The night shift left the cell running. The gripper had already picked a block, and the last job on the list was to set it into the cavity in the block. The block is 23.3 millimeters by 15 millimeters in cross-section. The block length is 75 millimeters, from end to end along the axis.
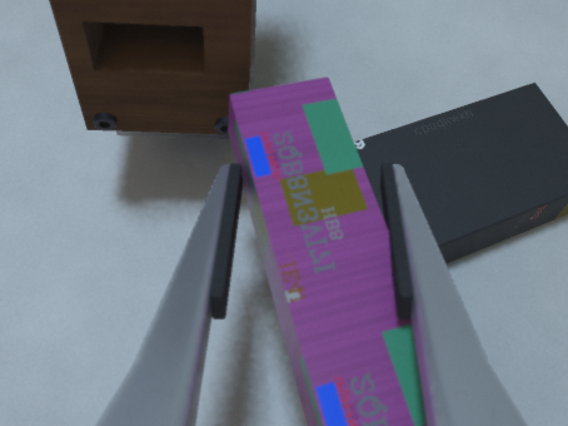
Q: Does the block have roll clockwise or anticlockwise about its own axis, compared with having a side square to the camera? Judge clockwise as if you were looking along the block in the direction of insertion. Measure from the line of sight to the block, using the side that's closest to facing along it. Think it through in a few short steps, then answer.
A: Across its tip, its midline runs from [231, 109] to [319, 93]
Square to the camera, that would run from [232, 116] to [319, 87]
So it's rolled about 15° clockwise
Final answer: Clockwise

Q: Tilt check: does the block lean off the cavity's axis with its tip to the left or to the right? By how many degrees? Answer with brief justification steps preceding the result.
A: Tip at [276, 101]
50 mm back along its center line: [343, 308]
If it were straight, that would be at [273, 316]
The difference has a component of 70.5 px to the right
At about 5.12 px/mm, that's 70.5 / 5.12 = 13.8 mm
Its rear end leans asin(13.8 / 50) = 16° that way, so its tip points to the left
Final answer: Left, 16 degrees

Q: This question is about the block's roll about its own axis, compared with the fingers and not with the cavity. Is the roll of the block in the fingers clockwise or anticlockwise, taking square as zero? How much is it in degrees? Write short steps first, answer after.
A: Across its tip, its midline runs from [231, 109] to [319, 93]
Square in the fingers, that would run from [231, 113] to [320, 90]
So it's rolled about 7° clockwise
Final answer: Clockwise, 7 degrees

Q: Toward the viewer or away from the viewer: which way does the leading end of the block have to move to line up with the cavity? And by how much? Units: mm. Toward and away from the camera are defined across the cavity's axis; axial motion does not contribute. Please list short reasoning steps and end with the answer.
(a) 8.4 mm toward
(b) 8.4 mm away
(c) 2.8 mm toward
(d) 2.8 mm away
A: Tip at [276, 101], cavity at [146, 49]
Gap along the axis ≈ 5.5 mm
Pushed straight in, it lands at [276, 82]
Its miss has a component of 22.2 px away from the viewer
Scale that way ≈ 2.64 px/mm
Offset = 22.2 / 2.64 = 8.4 mm
Final answer: a
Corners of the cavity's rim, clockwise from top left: [81, 21], [203, 26], [205, 75], [94, 70]
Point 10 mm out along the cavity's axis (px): [140, 85]
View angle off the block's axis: 58 degrees
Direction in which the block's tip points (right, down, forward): [-0.29, -0.78, 0.56]
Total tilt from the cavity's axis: 16 degrees
